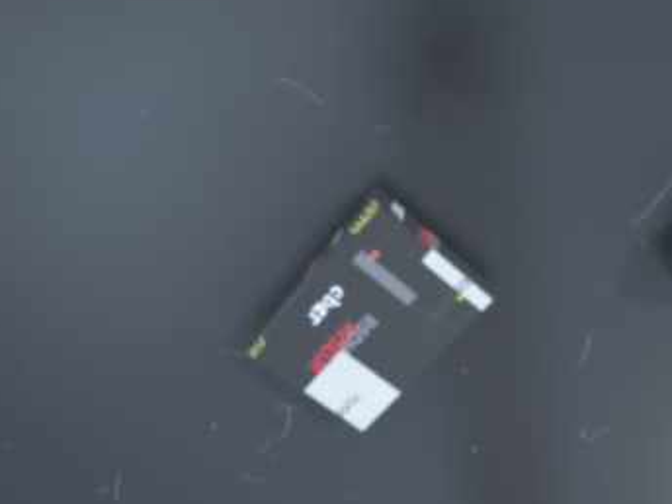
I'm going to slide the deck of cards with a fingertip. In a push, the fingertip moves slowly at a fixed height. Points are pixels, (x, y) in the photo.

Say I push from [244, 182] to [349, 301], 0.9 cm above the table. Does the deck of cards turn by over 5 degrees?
No.
